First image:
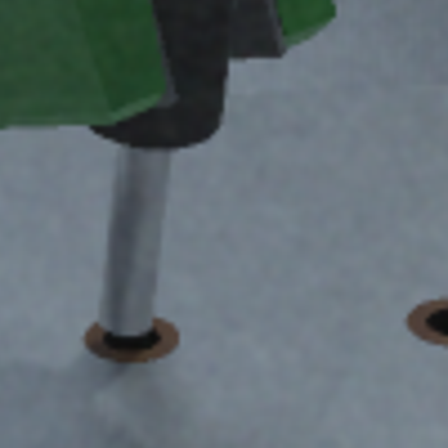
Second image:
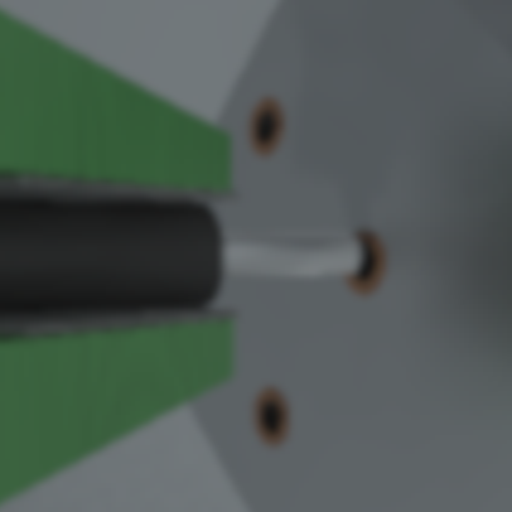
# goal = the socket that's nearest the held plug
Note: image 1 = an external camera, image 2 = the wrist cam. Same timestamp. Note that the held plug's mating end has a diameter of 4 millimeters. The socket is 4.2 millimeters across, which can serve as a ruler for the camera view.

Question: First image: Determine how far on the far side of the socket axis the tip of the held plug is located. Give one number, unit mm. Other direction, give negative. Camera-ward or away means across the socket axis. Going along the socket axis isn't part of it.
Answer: -0.7
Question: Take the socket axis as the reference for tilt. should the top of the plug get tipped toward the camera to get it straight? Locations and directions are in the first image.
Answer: no
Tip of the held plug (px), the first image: (124, 327)
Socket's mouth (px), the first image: (131, 338)
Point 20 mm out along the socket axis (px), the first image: (126, 90)
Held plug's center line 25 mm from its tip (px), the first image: (158, 22)
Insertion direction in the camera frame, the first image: [-0.01, 0.82, 0.57]
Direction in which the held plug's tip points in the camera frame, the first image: [-0.13, 0.79, 0.60]
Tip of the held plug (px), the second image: (353, 254)
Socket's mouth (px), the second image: (364, 262)
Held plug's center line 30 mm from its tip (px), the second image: (85, 255)
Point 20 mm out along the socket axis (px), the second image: (206, 256)
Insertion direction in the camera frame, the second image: [0.66, 0.09, 0.75]
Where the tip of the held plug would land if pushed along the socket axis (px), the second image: (363, 254)
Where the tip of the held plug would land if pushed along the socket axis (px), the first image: (124, 343)
